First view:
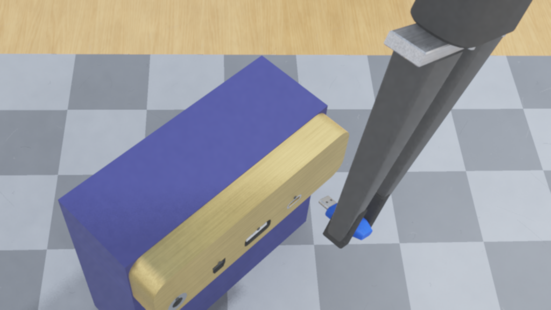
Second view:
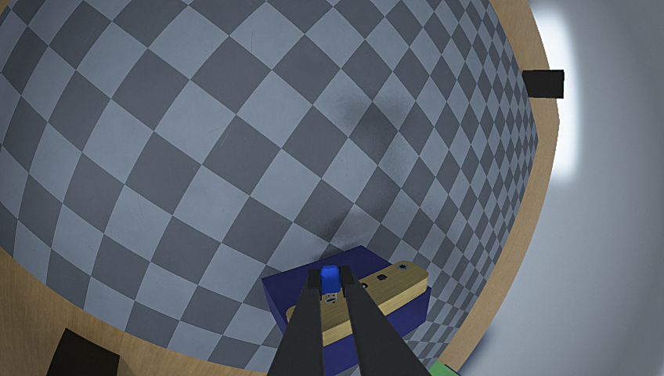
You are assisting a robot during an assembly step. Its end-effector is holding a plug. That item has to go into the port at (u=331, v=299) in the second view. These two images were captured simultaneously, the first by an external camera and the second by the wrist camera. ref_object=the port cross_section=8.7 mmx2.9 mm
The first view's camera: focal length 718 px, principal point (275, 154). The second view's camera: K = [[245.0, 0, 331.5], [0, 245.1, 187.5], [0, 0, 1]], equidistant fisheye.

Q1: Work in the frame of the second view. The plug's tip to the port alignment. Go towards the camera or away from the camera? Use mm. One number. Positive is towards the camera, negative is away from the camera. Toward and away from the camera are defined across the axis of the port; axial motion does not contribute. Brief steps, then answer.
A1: The second view: tip at (331, 297), port at (331, 299)
The first view: tip at (323, 198), port at (294, 201)
Let g be the gap along the axis, d the offset away from the second view's camera, and s the offset to the right in the second view
s ≈ 0.3 mm
In the second view it looks 1.5 mm out along the axis: 0.76 g + 0.66 d = 1.5
In the first view it looks -10.3 mm across the axis (down is positive): 0.79 d + 0.61 s = -10.3
Solving: g = 13.5 mm, d = -13.3 mm
Answer: -13.3

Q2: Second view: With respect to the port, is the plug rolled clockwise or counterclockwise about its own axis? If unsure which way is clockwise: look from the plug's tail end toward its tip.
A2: clockwise

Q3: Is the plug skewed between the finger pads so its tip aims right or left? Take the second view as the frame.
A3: left
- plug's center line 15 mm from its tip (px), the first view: (345, 217)
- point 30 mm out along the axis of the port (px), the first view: (337, 238)
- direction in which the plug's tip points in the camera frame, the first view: [-0.70, -0.58, 0.40]
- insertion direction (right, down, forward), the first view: [-0.72, -0.59, 0.37]
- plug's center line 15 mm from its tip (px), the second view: (330, 282)
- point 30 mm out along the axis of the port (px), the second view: (328, 270)
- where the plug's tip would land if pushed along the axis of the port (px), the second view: (332, 310)
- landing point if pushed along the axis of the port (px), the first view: (303, 182)
